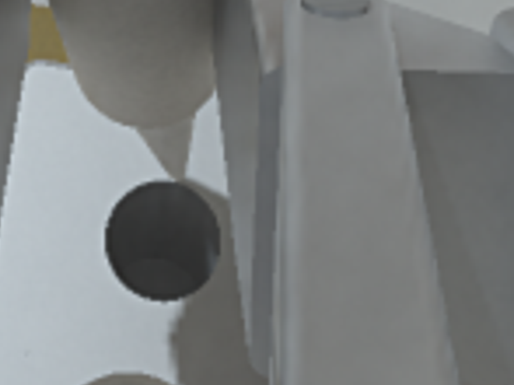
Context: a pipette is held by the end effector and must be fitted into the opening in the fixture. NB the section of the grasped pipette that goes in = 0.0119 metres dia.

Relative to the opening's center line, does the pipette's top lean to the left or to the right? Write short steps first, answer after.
Lower end at (177, 171)
50 mm back along its center line: (143, 27)
If it were straight, that would be at (195, 33)
The difference has a component of 52.3 px to the left
At about 9.67 px/mm, that's 52.3 / 9.67 = 5.4 mm
Its top leans asin(5.4 / 50) = 6° that way, so its lower end points to the right
Answer: Left

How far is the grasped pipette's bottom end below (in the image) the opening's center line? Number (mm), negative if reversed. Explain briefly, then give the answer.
Lower end at (177, 171), opening at (162, 239)
Gap along the axis ≈ 3.3 mm
Pushed straight in, it lands at (176, 179)
Its miss has a component of 60.7 px toward the top of the picture
Scale that way ≈ 7.98 px/mm
Offset = 60.7 / 7.98 = 7.6 mm
Answer: -7.6

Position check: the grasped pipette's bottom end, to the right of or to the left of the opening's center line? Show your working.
Lower end at (177, 171), opening at (162, 239)
Gap along the axis ≈ 3.3 mm
Pushed straight in, it lands at (176, 179)
Its miss has a component of 14.8 px to the right
Scale that way ≈ 7.72 px/mm
Offset = 14.8 / 7.72 = 1.9 mm
Answer: Right

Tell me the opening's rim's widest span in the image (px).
122

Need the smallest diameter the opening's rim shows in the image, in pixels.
115

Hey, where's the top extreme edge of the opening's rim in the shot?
(161, 180)

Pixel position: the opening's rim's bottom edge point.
(163, 302)
